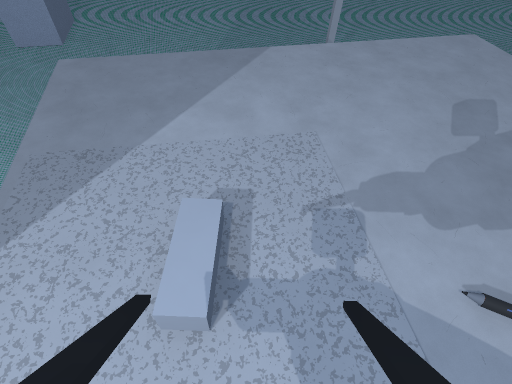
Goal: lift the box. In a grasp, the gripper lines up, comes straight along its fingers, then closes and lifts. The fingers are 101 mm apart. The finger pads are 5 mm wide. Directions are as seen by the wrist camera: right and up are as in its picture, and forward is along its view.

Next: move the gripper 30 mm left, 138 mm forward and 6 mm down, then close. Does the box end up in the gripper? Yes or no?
Yes

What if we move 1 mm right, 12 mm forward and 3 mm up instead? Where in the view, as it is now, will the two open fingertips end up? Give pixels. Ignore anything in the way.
[159, 284] and [338, 290]

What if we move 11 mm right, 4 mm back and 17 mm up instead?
[169, 266] and [366, 273]

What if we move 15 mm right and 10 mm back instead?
[174, 305] and [379, 311]

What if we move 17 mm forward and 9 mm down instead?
[160, 302] and [334, 308]

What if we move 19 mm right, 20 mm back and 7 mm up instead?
[175, 298] and [397, 305]

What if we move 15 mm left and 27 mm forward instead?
[141, 282] and [305, 287]

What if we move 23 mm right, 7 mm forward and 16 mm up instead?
[196, 263] and [380, 269]

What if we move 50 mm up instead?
[150, 201] and [343, 208]
